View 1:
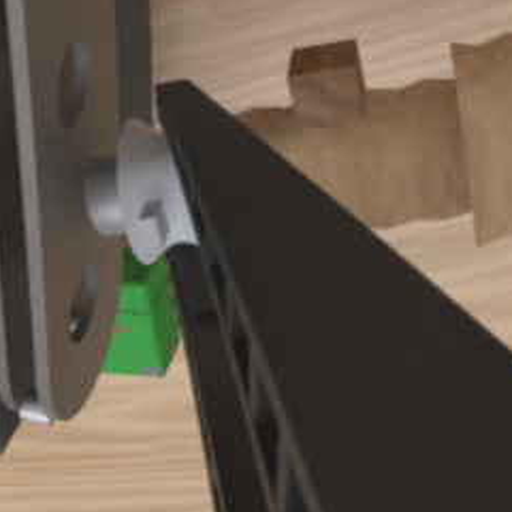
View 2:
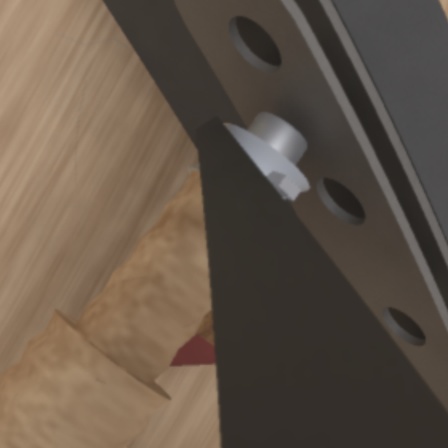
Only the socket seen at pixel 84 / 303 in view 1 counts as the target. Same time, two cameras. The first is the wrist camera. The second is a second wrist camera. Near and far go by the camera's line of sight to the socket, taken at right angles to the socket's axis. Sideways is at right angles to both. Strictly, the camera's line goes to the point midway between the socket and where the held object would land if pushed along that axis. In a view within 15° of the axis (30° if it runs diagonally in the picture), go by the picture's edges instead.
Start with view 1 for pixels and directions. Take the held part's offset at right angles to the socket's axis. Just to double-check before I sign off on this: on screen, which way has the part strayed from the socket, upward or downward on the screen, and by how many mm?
Upward, 15.4 mm

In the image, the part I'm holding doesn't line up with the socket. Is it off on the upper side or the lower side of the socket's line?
upper

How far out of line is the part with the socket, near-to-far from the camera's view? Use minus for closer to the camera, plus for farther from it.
-8.8 mm

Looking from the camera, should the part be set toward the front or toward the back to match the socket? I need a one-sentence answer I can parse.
It should be set toward the back.

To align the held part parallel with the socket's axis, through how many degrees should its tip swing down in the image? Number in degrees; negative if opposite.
-14.3

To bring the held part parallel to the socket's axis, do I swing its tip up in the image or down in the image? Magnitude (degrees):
up, 14.3°

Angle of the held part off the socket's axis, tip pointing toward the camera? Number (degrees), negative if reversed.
-4.9

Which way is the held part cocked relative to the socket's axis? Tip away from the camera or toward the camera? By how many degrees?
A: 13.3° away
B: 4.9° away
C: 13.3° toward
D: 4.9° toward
B
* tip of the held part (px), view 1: (99, 196)
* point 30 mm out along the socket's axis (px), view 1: (284, 338)
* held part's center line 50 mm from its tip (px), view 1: (461, 145)
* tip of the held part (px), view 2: (283, 129)
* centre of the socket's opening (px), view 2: (254, 44)
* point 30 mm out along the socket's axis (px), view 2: (131, 154)
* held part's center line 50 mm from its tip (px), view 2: (115, 352)
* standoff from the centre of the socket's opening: 1.9 mm
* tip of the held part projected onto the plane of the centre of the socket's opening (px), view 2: (290, 123)
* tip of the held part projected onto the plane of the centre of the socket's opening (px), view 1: (86, 194)
